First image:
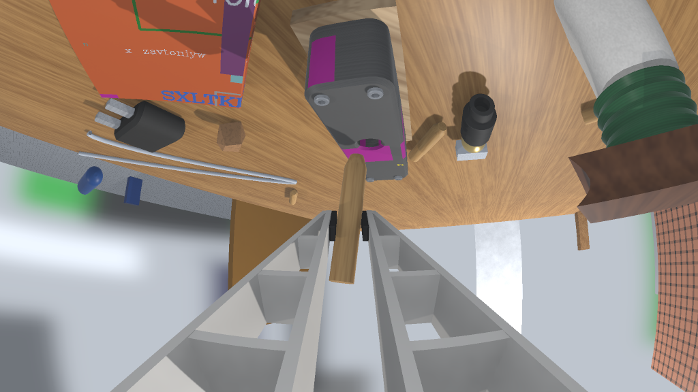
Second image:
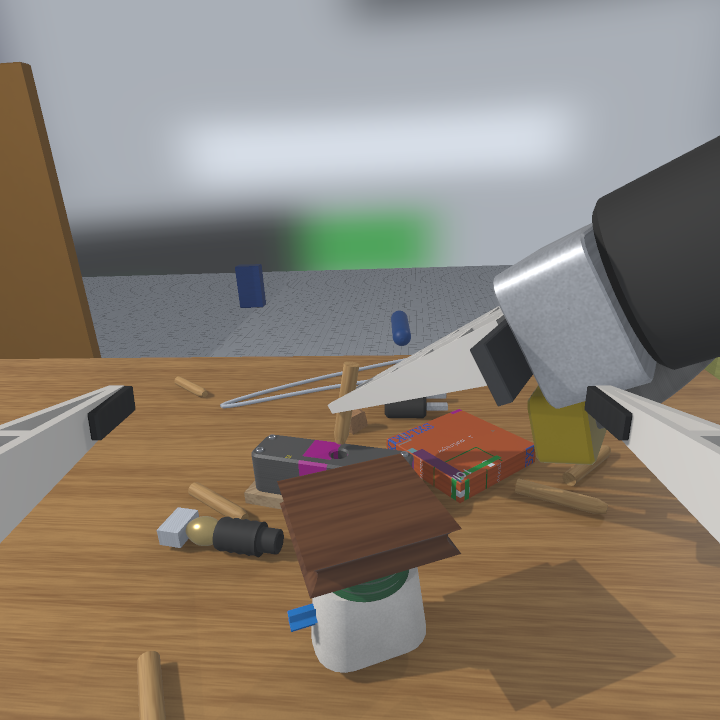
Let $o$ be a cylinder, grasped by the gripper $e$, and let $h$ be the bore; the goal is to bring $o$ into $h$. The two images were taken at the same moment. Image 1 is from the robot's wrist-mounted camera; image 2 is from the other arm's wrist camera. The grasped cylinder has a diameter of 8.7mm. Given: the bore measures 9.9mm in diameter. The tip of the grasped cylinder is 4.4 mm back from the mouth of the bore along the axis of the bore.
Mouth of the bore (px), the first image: (369, 144)
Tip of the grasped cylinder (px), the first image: (357, 156)
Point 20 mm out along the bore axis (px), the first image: (370, 193)
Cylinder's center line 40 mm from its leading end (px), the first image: (344, 257)
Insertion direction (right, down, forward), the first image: [0.00, -0.97, 0.23]
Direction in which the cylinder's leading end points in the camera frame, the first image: [0.12, -0.92, 0.37]
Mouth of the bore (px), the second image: (338, 453)
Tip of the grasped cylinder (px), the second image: (340, 442)
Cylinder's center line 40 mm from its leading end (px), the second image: (349, 379)
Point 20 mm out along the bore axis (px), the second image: (336, 422)
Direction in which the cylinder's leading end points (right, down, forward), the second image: [-0.14, 0.93, 0.33]
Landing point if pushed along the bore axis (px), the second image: (340, 448)
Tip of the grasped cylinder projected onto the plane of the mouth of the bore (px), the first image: (356, 146)
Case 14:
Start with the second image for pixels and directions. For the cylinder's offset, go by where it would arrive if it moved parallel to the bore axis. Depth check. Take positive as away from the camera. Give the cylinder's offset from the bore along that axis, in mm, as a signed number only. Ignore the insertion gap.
+5.2
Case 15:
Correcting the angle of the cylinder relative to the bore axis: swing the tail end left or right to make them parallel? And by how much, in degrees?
Left, 11°
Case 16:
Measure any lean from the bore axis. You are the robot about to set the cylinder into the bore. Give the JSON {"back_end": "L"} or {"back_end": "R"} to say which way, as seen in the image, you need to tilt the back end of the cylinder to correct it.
{"back_end": "L"}
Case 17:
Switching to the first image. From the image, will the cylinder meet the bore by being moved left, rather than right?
No
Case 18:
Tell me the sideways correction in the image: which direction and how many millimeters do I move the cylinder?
Right, 5.1 mm
